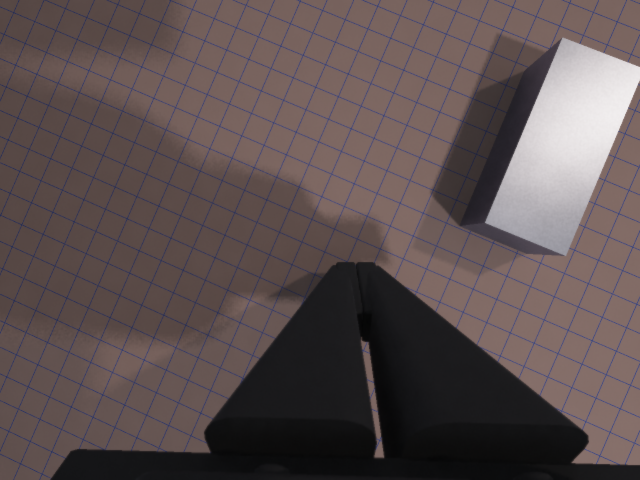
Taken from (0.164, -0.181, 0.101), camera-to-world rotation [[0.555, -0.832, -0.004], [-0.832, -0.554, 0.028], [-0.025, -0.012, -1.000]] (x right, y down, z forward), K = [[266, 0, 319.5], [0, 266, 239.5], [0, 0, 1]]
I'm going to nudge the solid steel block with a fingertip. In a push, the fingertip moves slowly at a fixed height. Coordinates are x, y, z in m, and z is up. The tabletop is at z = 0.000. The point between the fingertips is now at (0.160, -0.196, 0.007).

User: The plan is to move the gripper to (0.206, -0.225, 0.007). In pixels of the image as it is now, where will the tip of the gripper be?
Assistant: (496, 212)

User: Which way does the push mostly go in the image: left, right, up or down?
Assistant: right

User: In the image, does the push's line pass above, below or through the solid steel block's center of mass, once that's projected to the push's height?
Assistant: Below it

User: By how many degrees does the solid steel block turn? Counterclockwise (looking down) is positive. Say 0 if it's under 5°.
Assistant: 11

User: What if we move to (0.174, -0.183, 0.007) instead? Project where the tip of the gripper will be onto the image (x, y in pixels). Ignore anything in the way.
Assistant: (348, 221)

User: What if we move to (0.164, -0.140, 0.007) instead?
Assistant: (231, 177)
